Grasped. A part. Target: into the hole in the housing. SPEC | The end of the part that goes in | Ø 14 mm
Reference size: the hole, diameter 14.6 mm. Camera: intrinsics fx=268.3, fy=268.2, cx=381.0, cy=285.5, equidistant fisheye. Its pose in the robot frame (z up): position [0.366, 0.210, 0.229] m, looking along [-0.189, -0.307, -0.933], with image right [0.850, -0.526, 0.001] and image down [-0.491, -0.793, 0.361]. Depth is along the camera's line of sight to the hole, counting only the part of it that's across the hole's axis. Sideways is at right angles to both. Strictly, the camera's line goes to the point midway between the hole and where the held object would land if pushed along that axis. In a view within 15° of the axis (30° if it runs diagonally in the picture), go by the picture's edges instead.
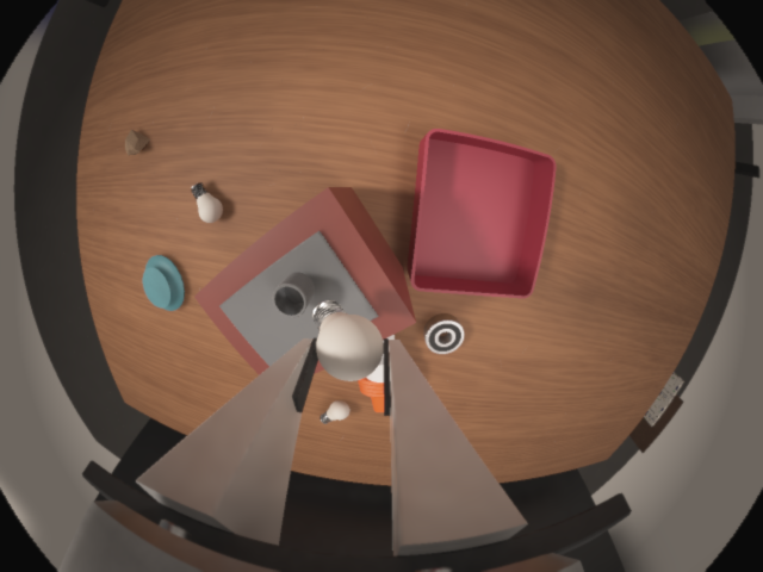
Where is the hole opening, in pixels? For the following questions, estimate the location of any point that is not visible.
[288, 301]

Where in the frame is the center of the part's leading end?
[327, 313]

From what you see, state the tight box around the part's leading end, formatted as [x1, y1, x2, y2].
[312, 299, 341, 327]

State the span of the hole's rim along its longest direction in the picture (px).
31 px

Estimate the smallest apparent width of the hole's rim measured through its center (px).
27 px

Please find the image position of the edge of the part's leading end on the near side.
[333, 300]

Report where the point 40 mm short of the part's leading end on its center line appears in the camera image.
[361, 364]

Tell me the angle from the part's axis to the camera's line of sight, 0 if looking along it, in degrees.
29.5 degrees

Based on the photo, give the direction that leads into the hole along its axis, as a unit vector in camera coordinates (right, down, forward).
[0.00, -0.36, 0.93]

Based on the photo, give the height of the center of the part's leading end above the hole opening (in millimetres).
4 mm

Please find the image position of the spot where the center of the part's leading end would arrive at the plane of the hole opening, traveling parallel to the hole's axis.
[328, 310]

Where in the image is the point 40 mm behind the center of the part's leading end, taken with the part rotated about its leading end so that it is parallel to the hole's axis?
[305, 370]

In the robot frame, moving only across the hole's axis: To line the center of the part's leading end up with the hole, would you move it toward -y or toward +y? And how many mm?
+y, 13 mm

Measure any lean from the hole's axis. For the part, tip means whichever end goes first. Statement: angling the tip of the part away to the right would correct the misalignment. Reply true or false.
true

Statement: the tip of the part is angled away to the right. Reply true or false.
false

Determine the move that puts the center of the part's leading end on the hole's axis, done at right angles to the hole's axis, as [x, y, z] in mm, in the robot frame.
[-13.8, 13.3, 0.0]

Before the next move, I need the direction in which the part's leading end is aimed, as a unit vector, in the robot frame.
[-0.37, 0.23, -0.90]
